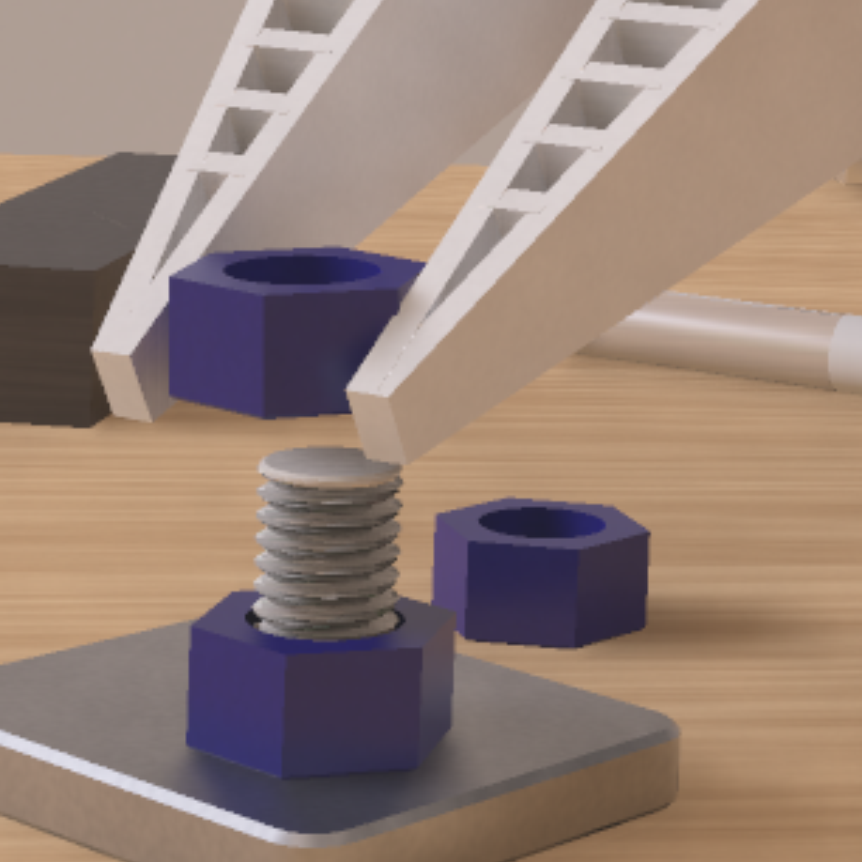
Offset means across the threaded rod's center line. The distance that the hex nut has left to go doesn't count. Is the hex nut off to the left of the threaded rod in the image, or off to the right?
It's off to the left.
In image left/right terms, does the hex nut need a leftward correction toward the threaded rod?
No
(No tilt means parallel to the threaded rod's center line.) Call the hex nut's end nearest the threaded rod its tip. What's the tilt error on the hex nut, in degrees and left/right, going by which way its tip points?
2° right
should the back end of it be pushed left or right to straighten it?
right
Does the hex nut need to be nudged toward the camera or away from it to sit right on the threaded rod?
Toward it
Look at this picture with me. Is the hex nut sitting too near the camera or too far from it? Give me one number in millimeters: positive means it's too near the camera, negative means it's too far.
-5.8 mm
